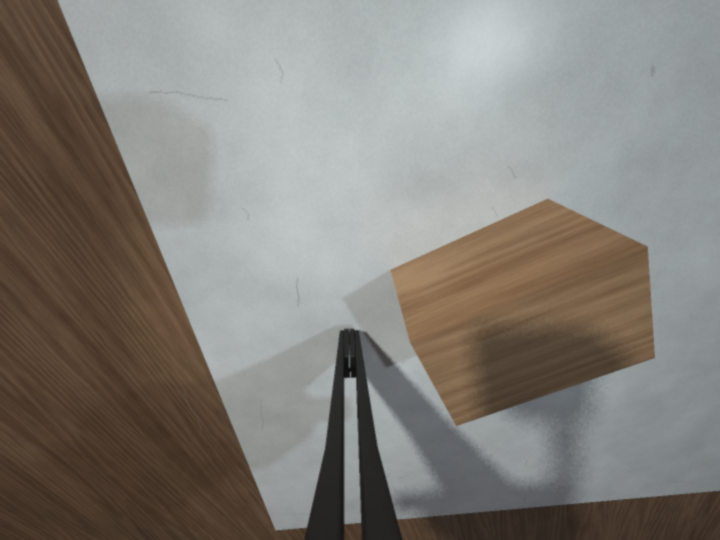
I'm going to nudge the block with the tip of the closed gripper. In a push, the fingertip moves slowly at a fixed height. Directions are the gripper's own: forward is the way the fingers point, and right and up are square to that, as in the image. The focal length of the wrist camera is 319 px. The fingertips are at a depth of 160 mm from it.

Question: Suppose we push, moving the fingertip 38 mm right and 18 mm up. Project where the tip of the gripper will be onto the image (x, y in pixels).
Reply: (428, 306)

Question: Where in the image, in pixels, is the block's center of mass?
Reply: (503, 307)

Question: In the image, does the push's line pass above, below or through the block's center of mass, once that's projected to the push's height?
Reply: Through it

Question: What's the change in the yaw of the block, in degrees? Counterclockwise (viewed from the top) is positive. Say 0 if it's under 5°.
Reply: 0
